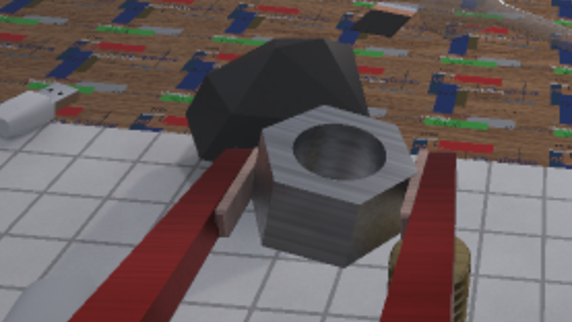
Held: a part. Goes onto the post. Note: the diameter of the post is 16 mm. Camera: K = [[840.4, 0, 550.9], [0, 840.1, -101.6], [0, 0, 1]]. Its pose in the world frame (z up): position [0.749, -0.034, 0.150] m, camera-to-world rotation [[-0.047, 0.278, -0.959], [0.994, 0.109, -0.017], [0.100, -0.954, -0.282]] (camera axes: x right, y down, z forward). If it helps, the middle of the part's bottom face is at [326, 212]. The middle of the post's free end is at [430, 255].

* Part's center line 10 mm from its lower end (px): [336, 167]
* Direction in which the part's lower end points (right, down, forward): [-0.26, 0.93, 0.27]
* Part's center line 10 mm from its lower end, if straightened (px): [327, 166]
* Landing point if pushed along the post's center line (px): [325, 243]

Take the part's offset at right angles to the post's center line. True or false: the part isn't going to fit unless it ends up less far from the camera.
True

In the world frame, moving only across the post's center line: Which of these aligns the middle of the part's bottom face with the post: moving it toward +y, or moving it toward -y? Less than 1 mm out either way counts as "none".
+y

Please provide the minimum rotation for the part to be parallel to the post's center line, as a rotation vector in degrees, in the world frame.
[9, 0, 0]

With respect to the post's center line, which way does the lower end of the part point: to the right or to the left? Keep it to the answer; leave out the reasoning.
Left

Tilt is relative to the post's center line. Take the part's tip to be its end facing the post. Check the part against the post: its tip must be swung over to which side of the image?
Right

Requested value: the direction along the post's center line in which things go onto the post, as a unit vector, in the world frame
[0.00, 0.00, -1.00]
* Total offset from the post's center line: 20.0 mm
